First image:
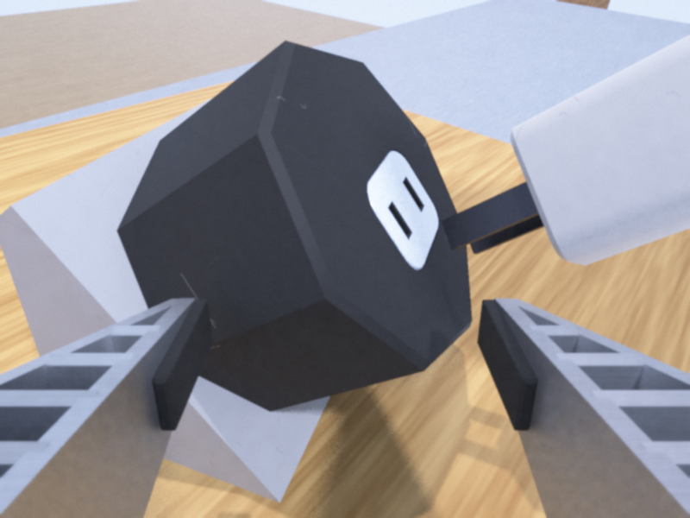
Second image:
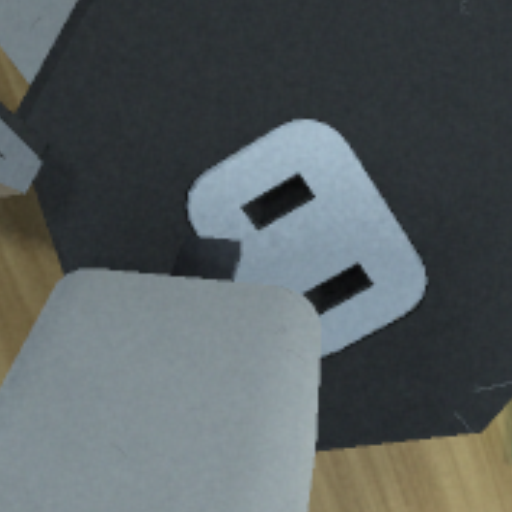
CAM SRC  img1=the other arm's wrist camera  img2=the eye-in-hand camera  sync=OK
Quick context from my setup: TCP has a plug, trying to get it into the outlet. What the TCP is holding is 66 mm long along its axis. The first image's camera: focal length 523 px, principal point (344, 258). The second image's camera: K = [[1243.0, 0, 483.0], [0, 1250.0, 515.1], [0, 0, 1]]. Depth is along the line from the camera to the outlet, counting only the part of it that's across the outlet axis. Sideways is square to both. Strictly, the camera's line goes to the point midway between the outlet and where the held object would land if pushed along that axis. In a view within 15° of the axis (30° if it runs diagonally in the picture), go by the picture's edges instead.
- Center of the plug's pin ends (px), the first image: (458, 239)
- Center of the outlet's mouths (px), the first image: (407, 206)
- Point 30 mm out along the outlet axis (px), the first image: (542, 143)
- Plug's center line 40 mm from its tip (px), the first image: (665, 148)
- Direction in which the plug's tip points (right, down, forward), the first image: [-0.77, 0.37, 0.52]
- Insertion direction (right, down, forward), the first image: [-0.77, 0.34, 0.54]
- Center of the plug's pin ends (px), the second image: (214, 293)
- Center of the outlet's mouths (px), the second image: (308, 246)
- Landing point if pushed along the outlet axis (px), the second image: (224, 268)
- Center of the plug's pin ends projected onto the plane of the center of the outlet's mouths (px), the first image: (428, 251)
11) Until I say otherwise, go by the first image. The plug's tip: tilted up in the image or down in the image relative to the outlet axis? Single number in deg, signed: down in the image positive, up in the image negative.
+1
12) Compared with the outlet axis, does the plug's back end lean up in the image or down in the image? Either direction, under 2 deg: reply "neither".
neither
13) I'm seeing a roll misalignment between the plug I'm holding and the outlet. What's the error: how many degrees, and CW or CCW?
37° CW
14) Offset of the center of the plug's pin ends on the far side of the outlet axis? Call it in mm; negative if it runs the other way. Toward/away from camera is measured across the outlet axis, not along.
+1.0
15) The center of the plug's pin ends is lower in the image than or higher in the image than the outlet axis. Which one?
Lower
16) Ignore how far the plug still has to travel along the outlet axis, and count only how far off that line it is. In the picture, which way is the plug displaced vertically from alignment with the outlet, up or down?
Down
